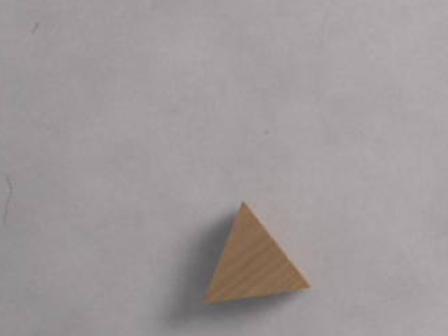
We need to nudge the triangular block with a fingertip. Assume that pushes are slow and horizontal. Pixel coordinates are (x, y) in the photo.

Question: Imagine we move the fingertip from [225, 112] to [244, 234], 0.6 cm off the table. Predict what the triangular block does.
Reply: It slides along with almost no turn.
